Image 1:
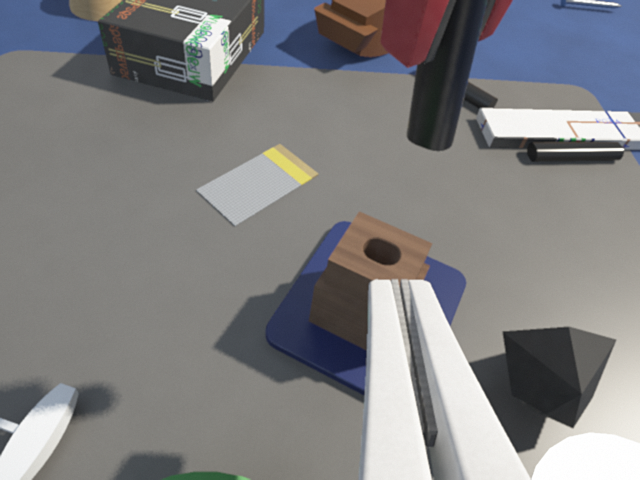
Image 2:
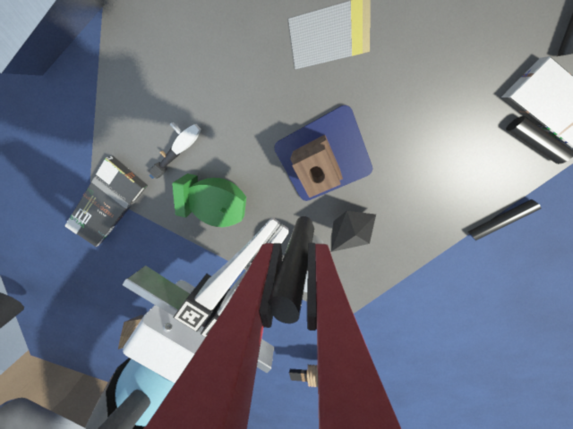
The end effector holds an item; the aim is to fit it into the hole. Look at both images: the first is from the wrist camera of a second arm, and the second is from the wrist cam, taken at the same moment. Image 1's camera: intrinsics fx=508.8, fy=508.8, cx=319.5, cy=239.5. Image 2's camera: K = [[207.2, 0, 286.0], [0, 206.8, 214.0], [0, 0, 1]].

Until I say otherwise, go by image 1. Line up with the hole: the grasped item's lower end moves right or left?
Left

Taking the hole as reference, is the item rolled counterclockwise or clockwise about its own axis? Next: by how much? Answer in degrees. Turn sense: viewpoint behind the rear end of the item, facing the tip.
5° clockwise

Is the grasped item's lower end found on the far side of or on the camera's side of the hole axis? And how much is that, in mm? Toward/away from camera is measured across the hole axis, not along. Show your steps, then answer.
Image 1: tip at (429, 137), hole at (381, 251)
Image 2: tip at (305, 226), hole at (316, 175)
Let g be the gap along the axis, d the offset away from image 1's camera, and s the offset to the right in image 1
s ≈ 2.4 mm
In image 1 it looks 24.9 mm out along the axis: 0.64 g + 0.77 d - 0.01 s = 24.9
In image 2 it looks 21.6 mm out along the axis: 0.33 g - 0.51 d + 0.79 s = 21.6
Solving: g = 48.0 mm, d = -7.6 mm
Answer: 7.6 mm to the camera's side

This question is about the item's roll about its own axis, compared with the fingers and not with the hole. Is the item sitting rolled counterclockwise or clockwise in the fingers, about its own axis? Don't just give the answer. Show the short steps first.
Across its tip, its midline runs from (408, 130) to (451, 145)
Square in the fingers, that would run from (412, 126) to (447, 149)
So it's rolled about 19° counterclockwise
Answer: Counterclockwise

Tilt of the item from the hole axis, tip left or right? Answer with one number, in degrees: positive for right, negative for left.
6

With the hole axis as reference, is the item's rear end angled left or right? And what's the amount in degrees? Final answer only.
6° left
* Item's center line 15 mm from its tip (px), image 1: (442, 71)
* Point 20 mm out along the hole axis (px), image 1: (396, 203)
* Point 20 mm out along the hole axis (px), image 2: (316, 187)
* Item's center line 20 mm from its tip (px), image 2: (298, 253)
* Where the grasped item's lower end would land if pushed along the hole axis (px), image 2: (308, 184)
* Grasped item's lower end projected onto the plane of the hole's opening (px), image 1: (383, 273)

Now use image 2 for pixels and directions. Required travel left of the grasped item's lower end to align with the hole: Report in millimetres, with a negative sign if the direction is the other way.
-4.5

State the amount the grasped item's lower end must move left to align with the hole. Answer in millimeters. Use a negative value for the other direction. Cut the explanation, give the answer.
-4.5
